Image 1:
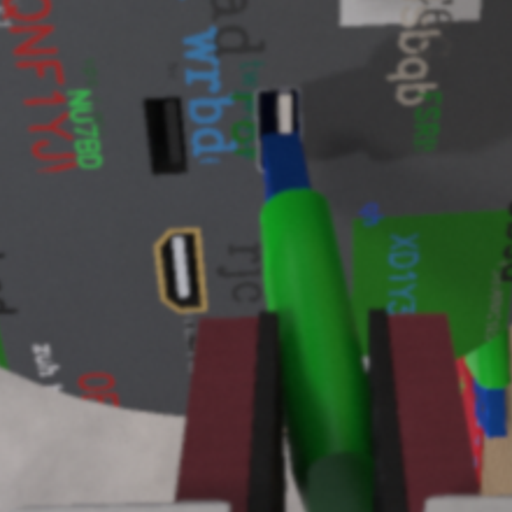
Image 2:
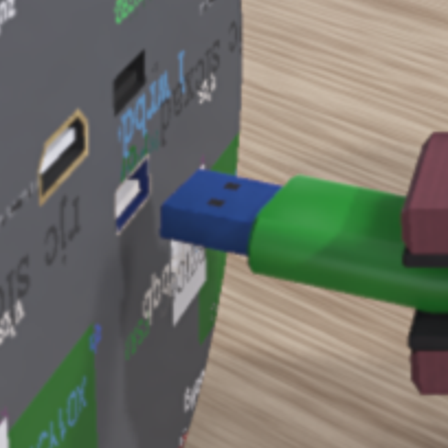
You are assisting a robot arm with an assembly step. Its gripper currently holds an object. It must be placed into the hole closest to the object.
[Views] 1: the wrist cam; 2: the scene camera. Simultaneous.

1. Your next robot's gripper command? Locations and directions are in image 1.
Tilt the object's back end 4.2° left and 5.4° toward the camera, pivoting on its tip. Move the object 1 mm toward the camera. Then push it straight in.
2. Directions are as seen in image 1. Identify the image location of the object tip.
[282, 168]
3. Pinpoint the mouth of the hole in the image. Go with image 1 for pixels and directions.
[279, 130]
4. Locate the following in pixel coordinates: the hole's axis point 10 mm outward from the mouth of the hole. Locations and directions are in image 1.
[283, 182]
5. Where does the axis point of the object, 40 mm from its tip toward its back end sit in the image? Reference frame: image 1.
[340, 491]
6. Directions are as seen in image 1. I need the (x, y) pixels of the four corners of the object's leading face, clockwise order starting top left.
[261, 133], [299, 129], [301, 200], [265, 204]
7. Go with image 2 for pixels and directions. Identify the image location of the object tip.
[178, 202]
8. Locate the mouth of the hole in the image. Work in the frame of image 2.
[132, 194]
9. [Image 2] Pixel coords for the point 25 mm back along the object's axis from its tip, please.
[377, 244]
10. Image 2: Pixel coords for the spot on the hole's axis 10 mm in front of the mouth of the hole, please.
[212, 201]
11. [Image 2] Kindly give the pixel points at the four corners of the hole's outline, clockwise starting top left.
[148, 155], [149, 194], [116, 234], [115, 193]
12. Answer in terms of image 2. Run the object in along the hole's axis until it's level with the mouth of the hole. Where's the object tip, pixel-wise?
[130, 197]
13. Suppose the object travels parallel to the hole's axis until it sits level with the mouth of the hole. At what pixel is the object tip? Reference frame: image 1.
[279, 137]
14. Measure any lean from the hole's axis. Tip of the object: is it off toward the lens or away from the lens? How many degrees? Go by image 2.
Away from the lens, 3.1°
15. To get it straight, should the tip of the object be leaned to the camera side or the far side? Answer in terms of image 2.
Lean it 3.1° to the camera side.
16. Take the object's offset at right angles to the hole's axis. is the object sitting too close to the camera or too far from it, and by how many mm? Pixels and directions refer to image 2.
too close to the camera, 1 mm
